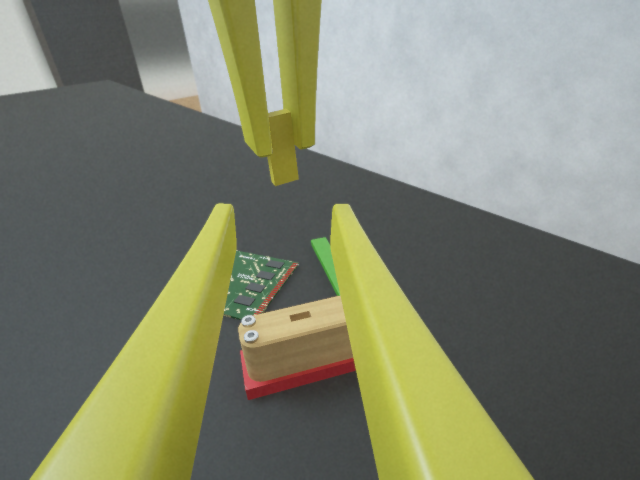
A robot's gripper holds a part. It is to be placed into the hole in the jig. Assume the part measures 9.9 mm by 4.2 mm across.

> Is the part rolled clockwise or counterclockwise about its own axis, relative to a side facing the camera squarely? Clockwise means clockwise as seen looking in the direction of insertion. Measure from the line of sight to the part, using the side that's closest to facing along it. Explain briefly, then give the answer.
Across its leading end, its midline runs from (273, 183) to (296, 176)
Square to the camera, that would run from (272, 182) to (297, 178)
So it's rolled about 17° counterclockwise
Answer: Counterclockwise

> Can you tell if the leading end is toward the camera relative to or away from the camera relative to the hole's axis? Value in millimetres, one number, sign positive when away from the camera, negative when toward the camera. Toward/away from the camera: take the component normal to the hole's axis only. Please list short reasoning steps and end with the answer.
Leading end at (285, 180), hole at (300, 316)
Gap along the axis ≈ 72.1 mm
Pushed straight in, it lands at (300, 316)
Its miss has a component of 0.0 px toward the camera
Scale that way ≈ 1.41 px/mm
Offset = 0.0 / 1.41 = 0.0 mm
Answer: 0.0

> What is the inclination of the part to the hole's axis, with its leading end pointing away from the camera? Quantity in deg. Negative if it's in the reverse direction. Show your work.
Leading end at (285, 180)
20 mm back along its center line: (277, 131)
If it were straight, that would be at (279, 129)
The difference has a component of 1.9 px toward the camera
At about 0.76 px/mm, that's 1.9 / 0.76 = 2.5 mm
Its top leans asin(2.5 / 20) = 7° that way, so its leading end points away from the camera
Answer: 7

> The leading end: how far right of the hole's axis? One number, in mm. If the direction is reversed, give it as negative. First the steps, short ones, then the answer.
Leading end at (285, 180), hole at (300, 316)
Gap along the axis ≈ 72.1 mm
Pushed straight in, it lands at (300, 316)
Its miss has a component of 0.0 px left
Scale that way ≈ 2.03 px/mm
Offset = 0.0 / 2.03 = 0.0 mm
Answer: 0.0

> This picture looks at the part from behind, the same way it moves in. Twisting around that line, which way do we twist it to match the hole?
Clockwise.

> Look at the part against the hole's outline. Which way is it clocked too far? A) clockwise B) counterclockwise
B

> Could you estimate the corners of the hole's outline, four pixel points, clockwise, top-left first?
(289, 315), (309, 310), (311, 316), (291, 321)

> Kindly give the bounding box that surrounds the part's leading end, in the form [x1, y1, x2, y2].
[271, 174, 298, 186]

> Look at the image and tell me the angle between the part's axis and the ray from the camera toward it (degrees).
60 degrees
